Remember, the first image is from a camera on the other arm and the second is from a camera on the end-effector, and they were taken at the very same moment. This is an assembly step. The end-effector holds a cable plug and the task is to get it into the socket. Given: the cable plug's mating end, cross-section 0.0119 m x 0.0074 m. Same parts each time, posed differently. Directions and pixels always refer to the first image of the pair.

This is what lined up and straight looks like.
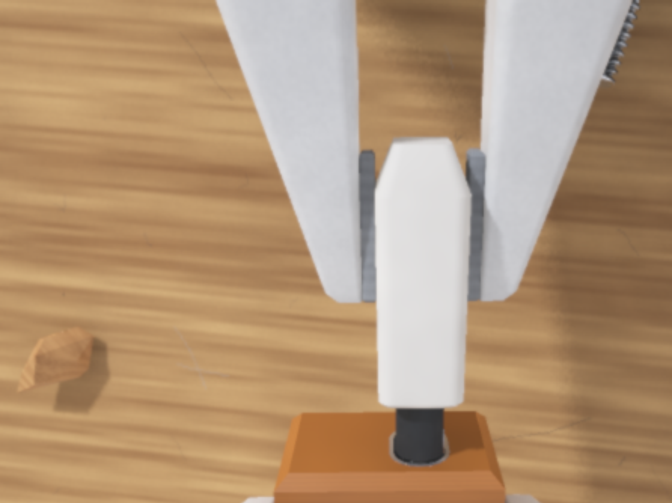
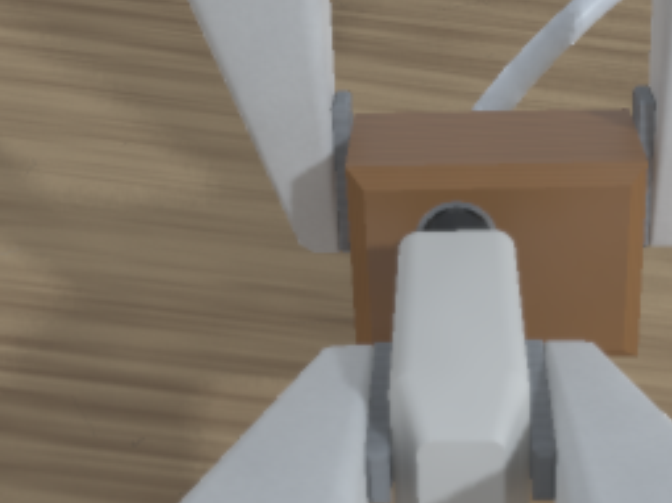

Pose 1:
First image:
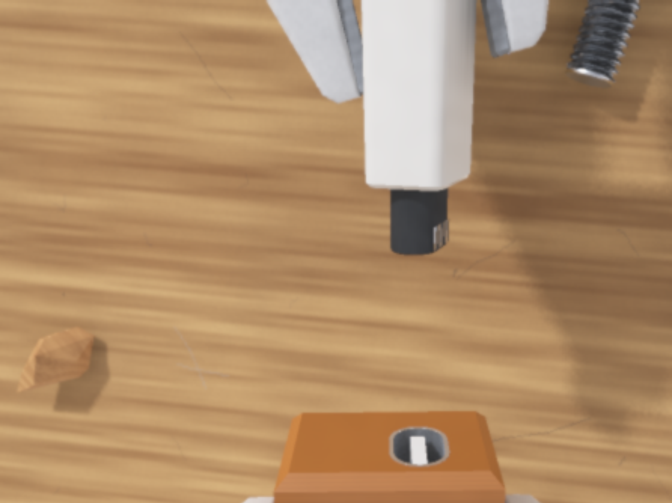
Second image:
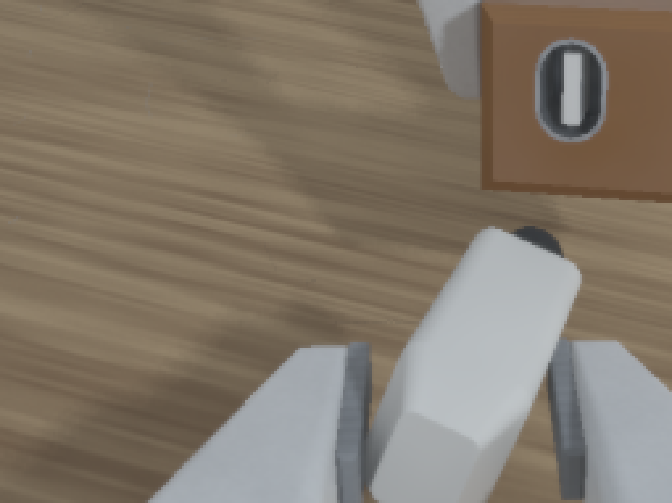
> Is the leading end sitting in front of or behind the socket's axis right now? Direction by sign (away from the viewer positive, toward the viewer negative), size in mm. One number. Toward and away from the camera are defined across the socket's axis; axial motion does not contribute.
14

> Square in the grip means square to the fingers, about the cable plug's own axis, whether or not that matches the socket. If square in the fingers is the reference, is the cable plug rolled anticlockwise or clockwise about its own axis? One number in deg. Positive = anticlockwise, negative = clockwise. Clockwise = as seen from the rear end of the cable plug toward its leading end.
-22

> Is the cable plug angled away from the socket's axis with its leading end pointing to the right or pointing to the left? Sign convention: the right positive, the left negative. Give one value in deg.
0
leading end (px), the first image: (419, 247)
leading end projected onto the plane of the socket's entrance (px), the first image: (417, 409)

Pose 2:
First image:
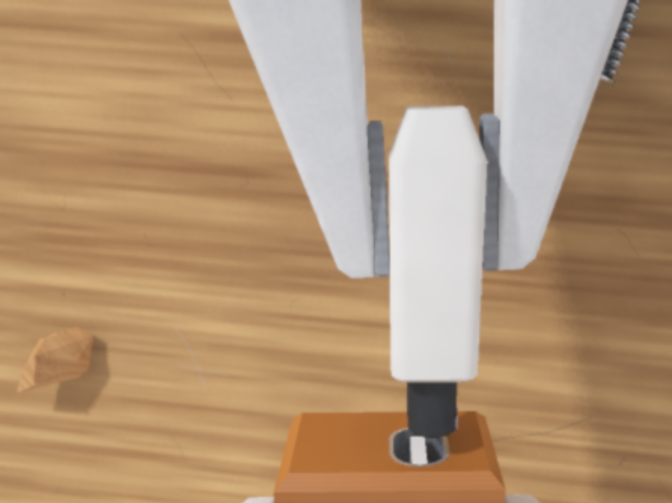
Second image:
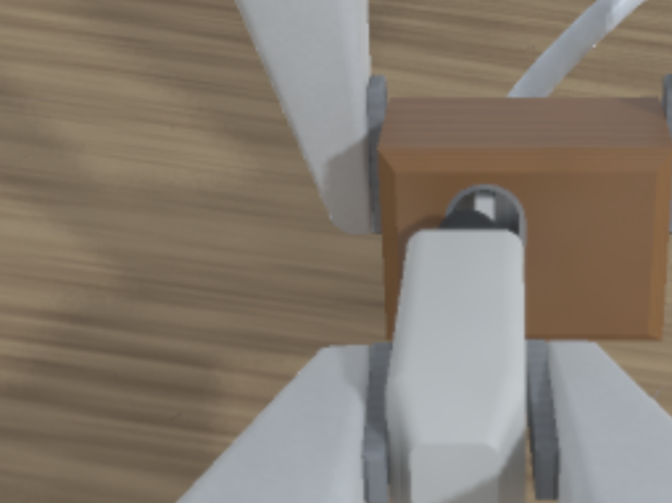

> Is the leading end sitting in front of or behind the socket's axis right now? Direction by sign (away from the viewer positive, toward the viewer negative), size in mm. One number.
0

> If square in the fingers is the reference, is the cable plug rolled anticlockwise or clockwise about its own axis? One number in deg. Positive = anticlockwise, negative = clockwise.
0

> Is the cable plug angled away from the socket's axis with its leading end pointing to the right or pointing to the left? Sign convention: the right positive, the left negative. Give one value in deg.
0
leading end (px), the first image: (431, 422)
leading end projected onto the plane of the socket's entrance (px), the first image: (430, 445)

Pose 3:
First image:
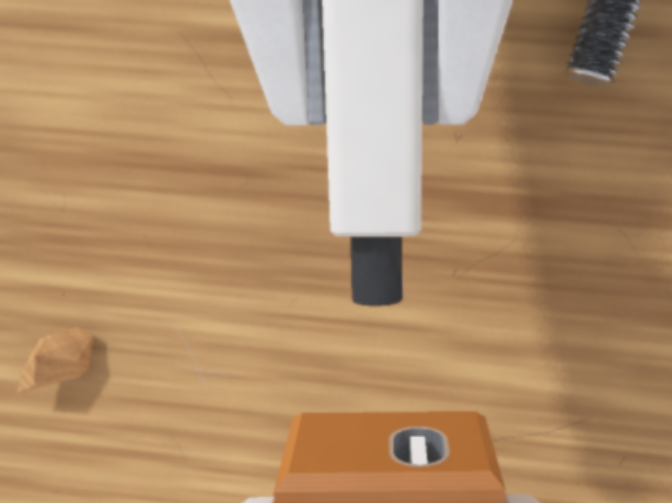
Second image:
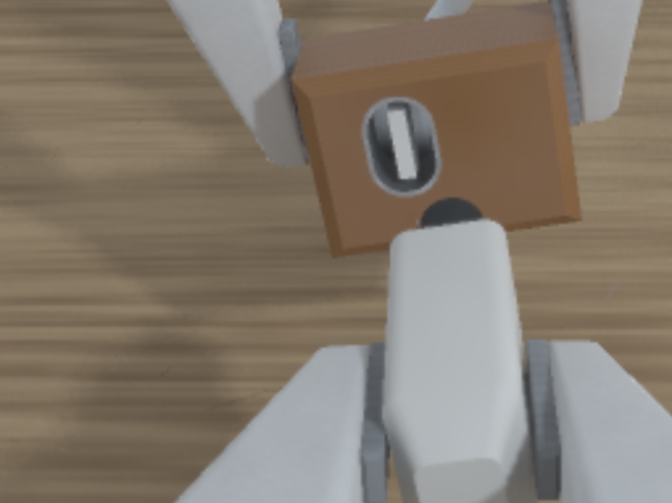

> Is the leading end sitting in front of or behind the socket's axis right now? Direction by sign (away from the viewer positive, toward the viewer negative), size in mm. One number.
3

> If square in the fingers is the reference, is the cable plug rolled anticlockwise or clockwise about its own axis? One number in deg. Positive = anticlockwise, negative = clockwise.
8

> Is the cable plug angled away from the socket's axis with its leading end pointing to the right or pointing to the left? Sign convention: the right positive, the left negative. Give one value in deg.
0
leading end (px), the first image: (377, 298)
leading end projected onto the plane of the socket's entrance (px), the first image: (379, 436)

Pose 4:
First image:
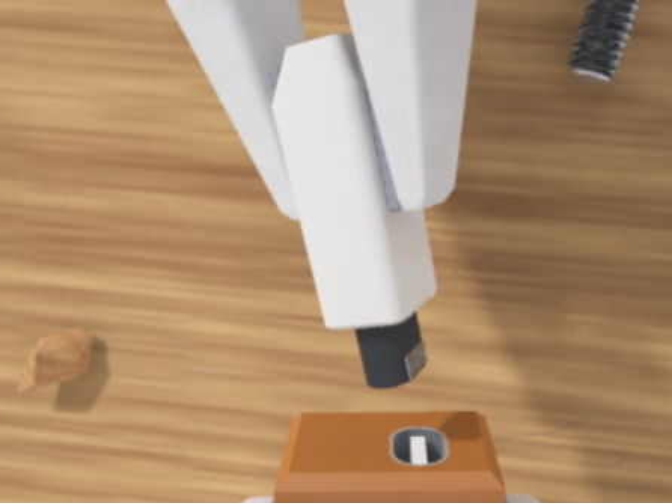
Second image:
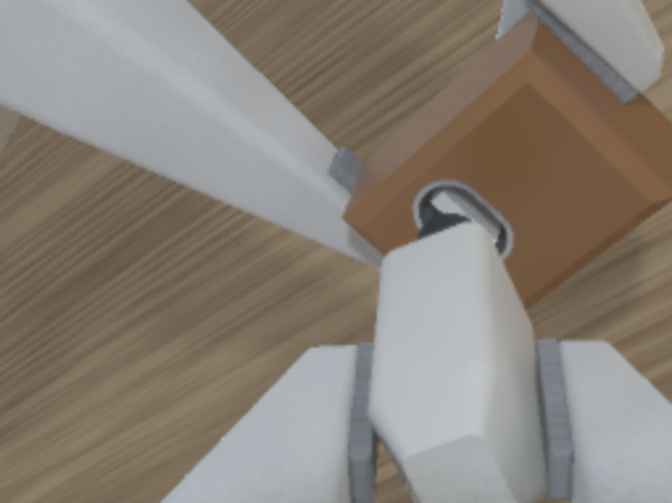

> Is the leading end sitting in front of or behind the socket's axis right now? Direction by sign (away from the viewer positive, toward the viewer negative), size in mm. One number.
-1

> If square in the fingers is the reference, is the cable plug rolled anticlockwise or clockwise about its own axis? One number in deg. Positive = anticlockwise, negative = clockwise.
22

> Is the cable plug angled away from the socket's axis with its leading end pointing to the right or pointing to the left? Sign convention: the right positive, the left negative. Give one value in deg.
11
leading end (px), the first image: (397, 374)
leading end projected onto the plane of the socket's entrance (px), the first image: (397, 449)

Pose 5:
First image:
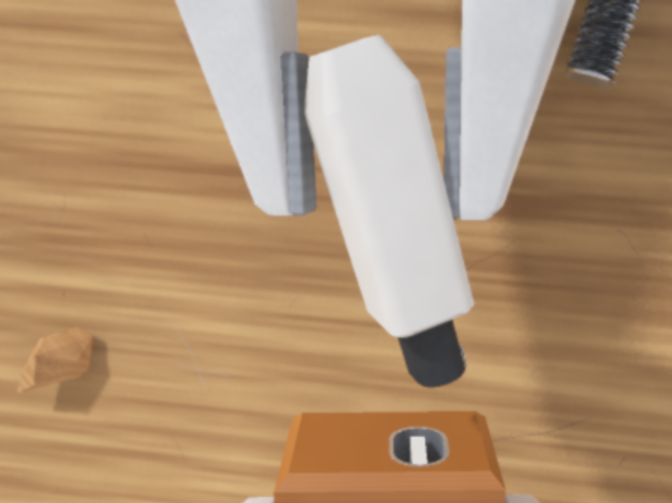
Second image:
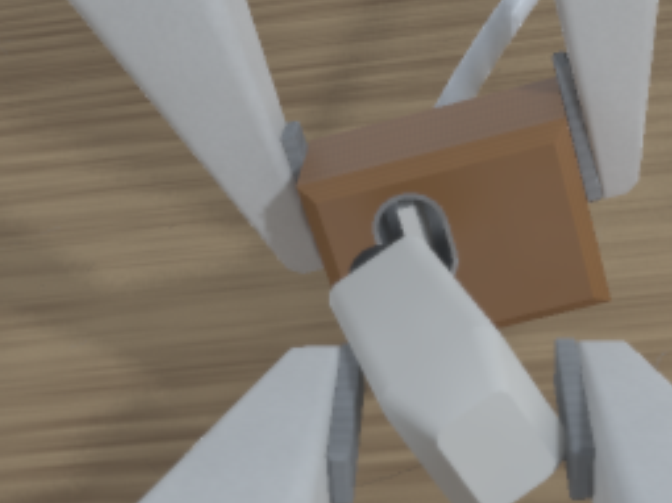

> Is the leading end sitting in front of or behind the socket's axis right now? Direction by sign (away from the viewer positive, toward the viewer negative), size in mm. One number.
0

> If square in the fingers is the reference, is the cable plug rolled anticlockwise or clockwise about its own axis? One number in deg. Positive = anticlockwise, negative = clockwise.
31

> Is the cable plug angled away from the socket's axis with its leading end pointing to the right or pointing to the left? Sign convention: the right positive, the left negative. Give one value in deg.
16
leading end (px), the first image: (436, 371)
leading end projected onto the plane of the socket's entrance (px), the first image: (434, 447)
